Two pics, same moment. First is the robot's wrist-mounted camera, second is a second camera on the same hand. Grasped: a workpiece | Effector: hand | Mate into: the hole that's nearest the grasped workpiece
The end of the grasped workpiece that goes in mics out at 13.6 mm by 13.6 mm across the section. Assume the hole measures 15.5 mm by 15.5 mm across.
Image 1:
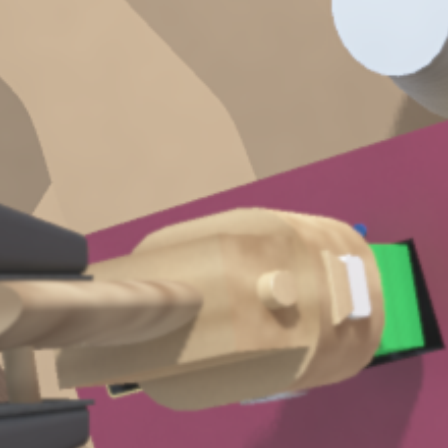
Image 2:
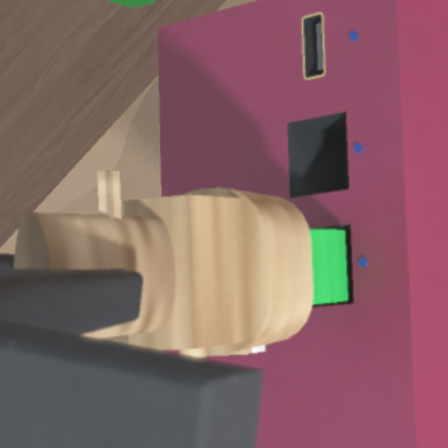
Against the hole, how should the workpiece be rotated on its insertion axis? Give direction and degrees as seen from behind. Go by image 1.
Anticlockwise 2.1°
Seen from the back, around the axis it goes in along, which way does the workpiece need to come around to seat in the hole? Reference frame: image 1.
Counterclockwise
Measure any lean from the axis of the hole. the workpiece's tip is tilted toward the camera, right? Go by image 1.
no
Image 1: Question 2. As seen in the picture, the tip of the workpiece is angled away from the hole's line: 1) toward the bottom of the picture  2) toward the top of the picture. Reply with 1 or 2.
1
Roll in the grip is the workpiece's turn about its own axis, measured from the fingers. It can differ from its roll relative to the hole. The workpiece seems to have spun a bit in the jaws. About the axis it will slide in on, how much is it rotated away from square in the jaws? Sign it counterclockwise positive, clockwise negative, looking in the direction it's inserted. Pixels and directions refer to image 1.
10.1°
